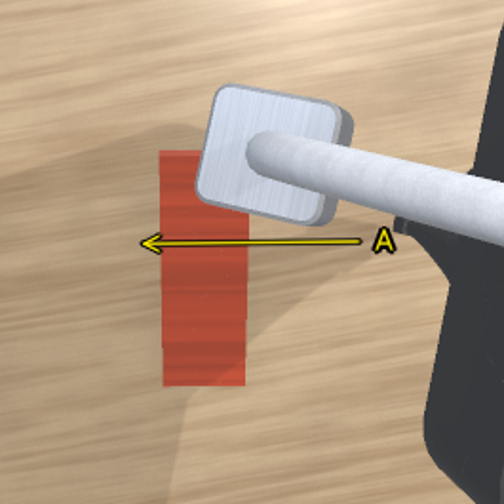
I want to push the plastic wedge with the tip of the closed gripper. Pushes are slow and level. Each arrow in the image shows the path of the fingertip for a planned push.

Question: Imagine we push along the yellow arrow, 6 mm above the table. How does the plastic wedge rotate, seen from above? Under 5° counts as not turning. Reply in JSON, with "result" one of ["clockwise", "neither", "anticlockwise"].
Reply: {"result": "clockwise"}
